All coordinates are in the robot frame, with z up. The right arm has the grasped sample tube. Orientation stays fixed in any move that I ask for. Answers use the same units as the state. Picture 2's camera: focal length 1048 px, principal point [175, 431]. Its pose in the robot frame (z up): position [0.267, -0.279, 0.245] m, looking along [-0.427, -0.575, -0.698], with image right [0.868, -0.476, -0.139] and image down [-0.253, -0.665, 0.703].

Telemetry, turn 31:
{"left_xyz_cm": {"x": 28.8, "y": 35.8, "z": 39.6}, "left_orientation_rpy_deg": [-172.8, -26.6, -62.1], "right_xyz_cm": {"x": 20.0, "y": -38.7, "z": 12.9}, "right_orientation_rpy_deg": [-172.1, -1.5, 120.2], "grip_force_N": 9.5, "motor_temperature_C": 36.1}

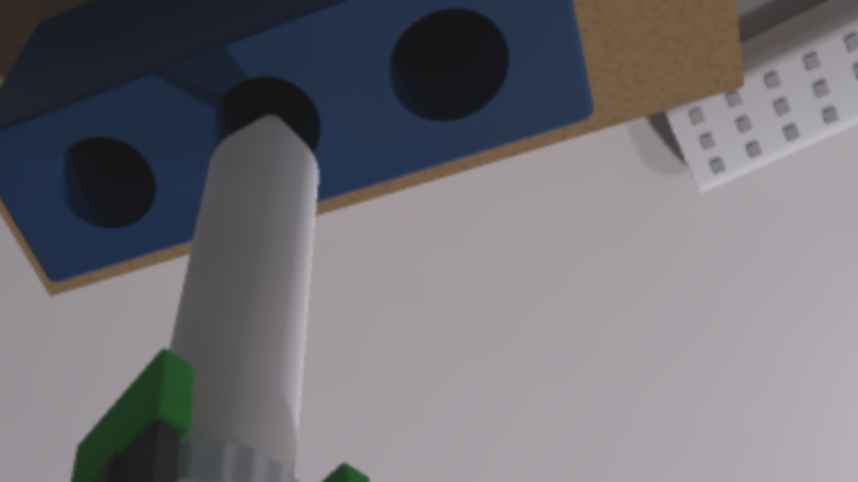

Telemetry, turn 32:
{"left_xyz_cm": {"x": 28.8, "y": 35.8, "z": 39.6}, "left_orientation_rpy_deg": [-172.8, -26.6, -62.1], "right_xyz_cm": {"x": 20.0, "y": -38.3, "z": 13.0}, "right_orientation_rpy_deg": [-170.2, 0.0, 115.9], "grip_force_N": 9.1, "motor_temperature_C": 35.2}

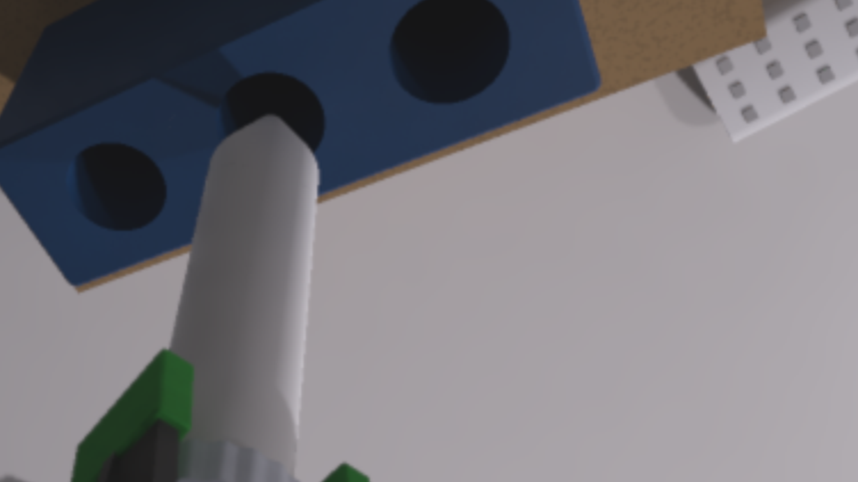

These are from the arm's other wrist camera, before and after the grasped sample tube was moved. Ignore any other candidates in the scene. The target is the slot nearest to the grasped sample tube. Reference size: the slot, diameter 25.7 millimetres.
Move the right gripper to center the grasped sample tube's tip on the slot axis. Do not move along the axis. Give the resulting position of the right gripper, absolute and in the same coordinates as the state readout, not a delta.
{"x": 20.0, "y": -38.3, "z": 13.0}

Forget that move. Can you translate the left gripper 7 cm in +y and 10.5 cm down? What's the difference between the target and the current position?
{"x": 0.0, "y": 7.0, "z": -10.5}
